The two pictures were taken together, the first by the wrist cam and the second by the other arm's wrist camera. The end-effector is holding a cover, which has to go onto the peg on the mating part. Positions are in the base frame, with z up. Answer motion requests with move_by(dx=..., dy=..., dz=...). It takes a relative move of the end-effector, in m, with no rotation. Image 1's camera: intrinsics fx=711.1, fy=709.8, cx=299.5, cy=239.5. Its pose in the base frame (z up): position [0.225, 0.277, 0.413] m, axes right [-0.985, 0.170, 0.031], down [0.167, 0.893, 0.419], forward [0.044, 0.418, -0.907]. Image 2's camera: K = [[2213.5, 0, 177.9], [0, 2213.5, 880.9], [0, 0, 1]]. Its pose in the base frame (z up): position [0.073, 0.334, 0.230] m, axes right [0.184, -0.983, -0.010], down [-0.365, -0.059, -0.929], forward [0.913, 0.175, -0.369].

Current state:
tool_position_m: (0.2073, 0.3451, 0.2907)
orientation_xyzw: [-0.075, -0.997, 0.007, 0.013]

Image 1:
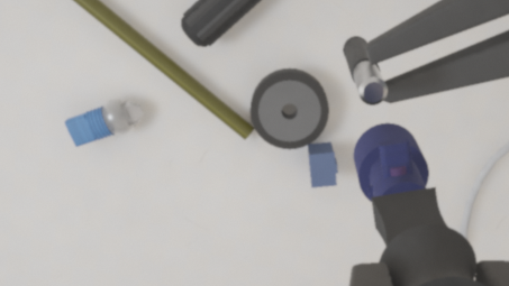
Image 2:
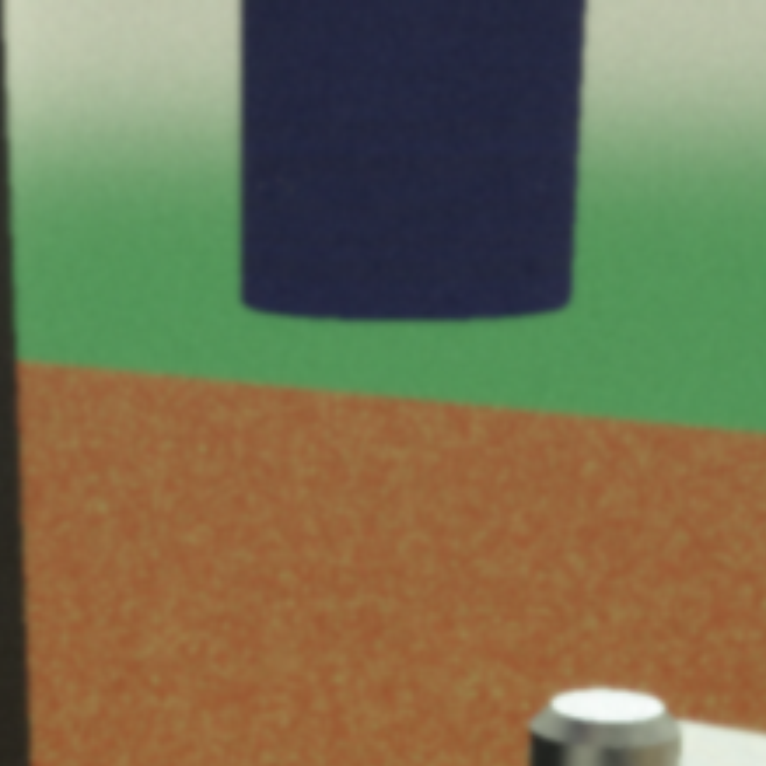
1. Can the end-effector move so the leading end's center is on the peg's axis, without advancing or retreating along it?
move_by(dx=-0.0003, dy=-0.0128, dz=0.0001)
